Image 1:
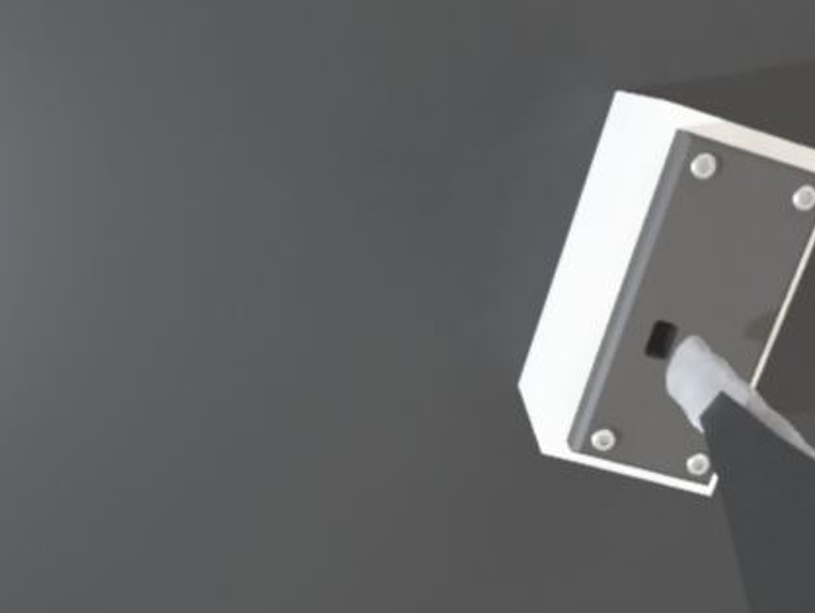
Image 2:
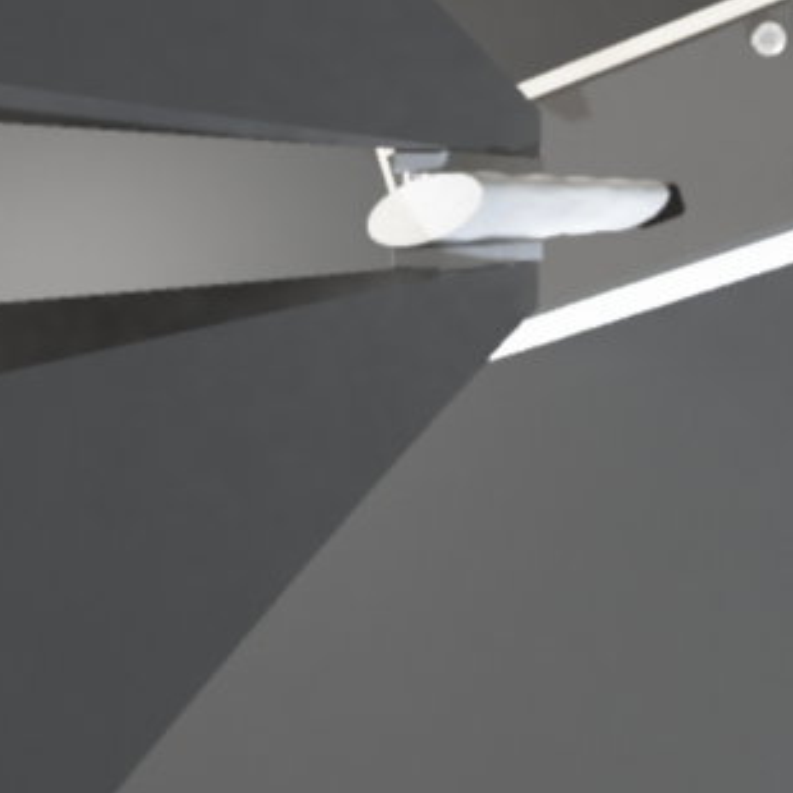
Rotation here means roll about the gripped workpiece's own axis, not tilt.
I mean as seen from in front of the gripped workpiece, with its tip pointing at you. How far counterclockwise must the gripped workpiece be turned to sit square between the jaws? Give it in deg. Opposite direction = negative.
20
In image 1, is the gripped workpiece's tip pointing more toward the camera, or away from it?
Away
